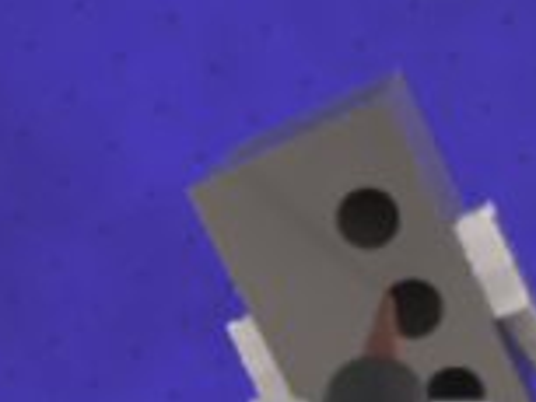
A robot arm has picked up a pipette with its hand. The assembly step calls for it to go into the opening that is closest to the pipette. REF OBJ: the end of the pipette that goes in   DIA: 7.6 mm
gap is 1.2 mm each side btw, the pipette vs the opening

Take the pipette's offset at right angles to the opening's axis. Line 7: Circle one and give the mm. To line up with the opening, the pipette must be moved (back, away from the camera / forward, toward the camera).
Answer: Back, away from the camera, 1 mm

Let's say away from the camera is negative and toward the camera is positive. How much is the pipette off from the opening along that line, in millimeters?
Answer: +1 mm

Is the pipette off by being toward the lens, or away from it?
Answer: Toward the lens, 1 mm.

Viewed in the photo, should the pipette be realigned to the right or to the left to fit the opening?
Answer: Right

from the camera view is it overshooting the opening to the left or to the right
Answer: to the left
